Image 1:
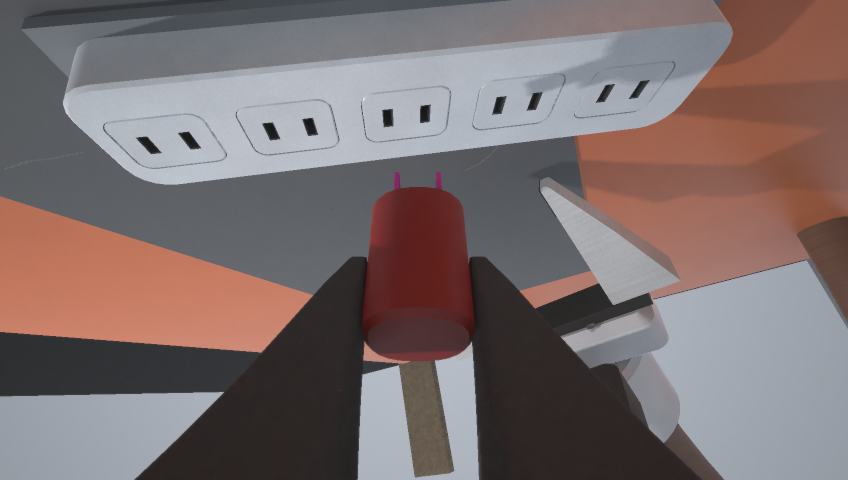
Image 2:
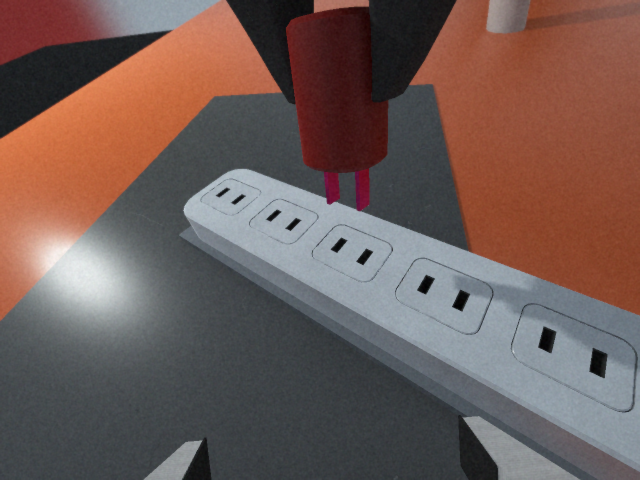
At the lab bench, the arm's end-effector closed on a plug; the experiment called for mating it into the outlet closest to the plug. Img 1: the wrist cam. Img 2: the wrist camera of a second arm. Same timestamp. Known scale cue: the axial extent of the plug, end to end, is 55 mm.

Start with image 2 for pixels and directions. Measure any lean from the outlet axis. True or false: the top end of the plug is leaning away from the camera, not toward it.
True
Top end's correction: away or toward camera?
toward
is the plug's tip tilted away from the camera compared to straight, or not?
no
